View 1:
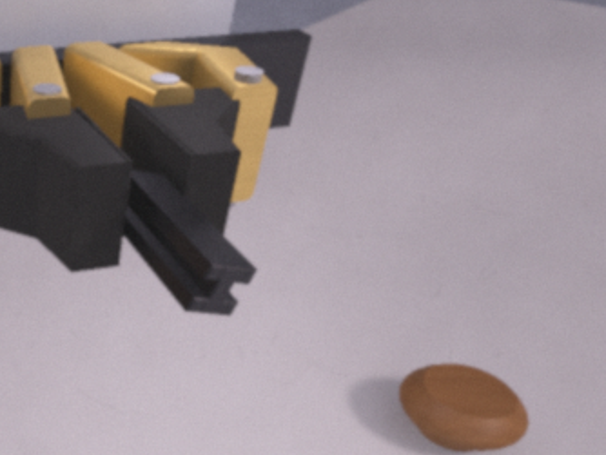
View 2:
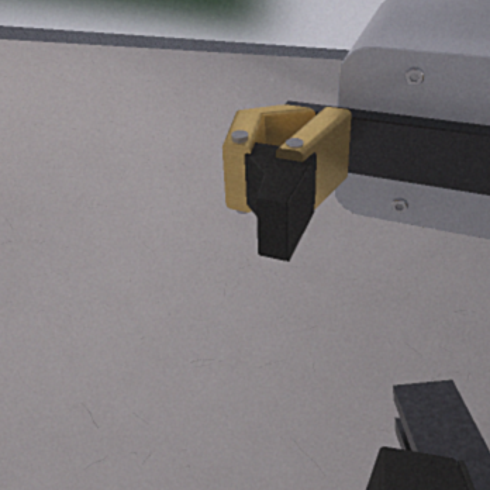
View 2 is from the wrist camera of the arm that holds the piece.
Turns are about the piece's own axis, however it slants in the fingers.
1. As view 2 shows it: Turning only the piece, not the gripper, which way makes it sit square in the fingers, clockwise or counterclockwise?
clockwise
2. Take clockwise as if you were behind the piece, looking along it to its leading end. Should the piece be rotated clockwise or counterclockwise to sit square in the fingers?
clockwise
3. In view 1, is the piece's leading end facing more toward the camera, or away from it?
toward
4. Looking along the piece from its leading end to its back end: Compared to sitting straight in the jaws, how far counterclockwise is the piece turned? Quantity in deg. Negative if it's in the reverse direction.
-16.8
